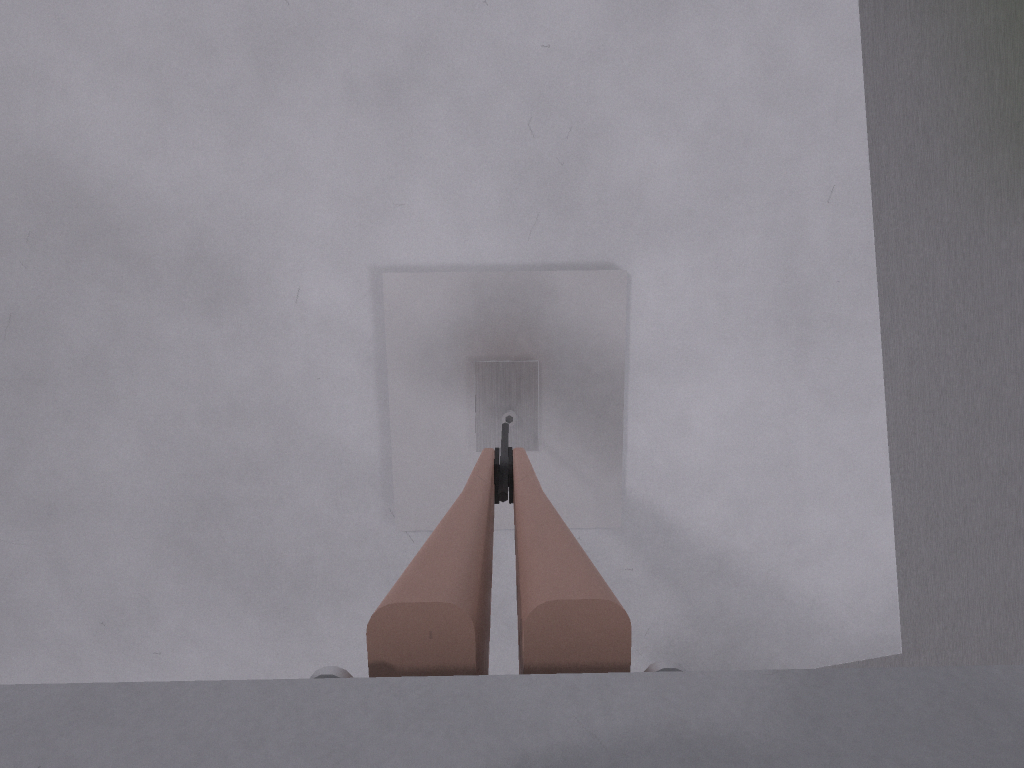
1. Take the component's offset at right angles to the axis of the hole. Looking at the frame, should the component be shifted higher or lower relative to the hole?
Lower
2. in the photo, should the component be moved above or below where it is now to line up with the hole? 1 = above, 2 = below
2
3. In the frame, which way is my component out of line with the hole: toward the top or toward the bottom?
top
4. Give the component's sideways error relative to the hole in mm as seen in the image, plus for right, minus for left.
-1.6 mm
